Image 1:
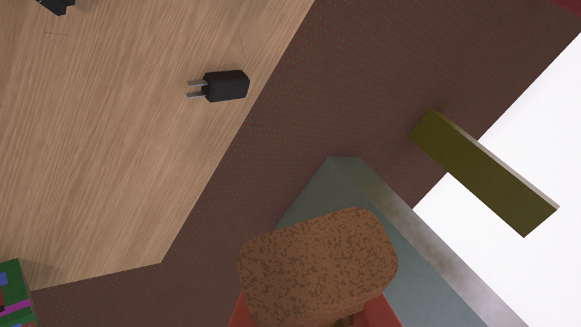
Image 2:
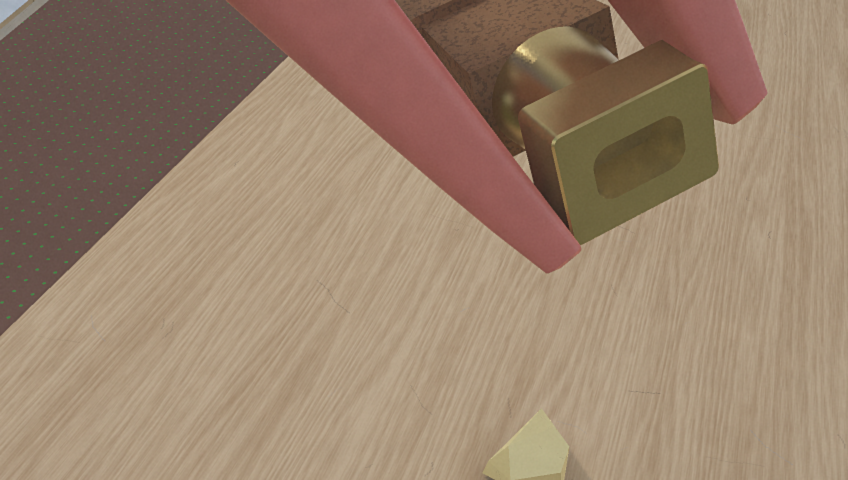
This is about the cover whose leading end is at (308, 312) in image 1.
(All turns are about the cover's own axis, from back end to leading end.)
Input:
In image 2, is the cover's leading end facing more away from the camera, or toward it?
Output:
Toward
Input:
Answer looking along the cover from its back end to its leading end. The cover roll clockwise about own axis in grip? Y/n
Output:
No
